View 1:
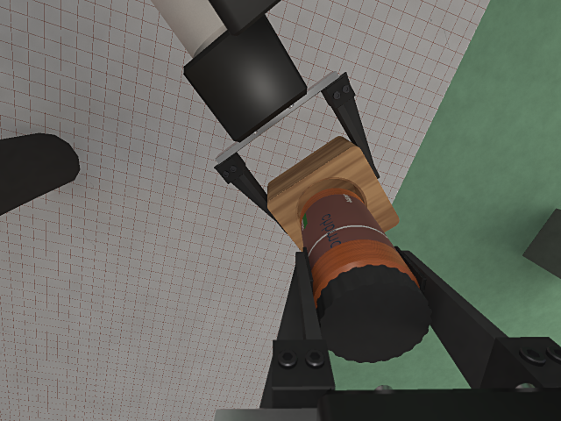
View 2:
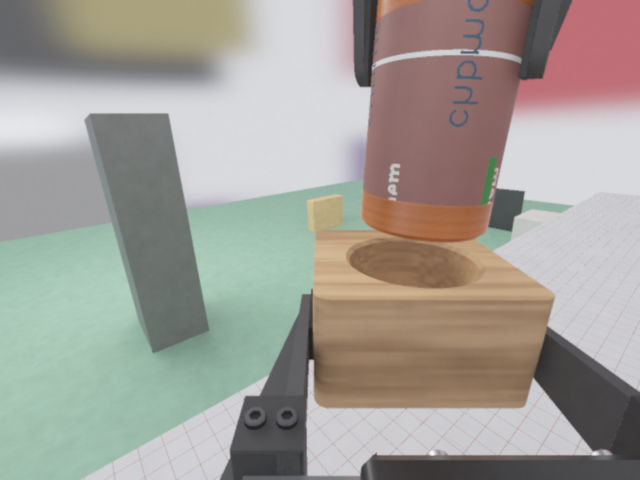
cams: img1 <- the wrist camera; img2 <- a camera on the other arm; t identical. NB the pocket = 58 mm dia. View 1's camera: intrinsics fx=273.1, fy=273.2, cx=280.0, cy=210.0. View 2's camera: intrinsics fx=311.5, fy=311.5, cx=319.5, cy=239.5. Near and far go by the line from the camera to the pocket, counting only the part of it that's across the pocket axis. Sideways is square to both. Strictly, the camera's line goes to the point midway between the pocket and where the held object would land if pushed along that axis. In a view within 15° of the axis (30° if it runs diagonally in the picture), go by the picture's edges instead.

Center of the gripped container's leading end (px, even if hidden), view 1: (332, 218)
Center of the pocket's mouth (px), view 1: (331, 211)
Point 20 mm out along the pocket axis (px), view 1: (336, 222)
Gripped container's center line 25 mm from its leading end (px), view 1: (338, 234)
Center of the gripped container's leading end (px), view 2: (419, 224)
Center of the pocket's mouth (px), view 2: (411, 257)
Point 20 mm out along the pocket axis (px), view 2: (415, 216)
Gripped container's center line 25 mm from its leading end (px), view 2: (428, 166)
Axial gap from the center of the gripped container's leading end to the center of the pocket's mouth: 17.3 mm
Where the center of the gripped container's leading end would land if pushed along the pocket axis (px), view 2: (415, 260)
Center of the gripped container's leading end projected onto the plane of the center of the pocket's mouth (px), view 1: (328, 209)
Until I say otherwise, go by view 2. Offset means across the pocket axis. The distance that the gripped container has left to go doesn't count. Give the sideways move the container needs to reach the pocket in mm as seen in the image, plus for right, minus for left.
-2.0 mm
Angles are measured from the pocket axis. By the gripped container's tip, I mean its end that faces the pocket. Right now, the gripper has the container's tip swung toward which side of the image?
Left
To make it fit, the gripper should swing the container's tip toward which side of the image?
Right
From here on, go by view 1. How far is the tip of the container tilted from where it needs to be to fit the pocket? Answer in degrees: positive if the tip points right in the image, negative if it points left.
+2°
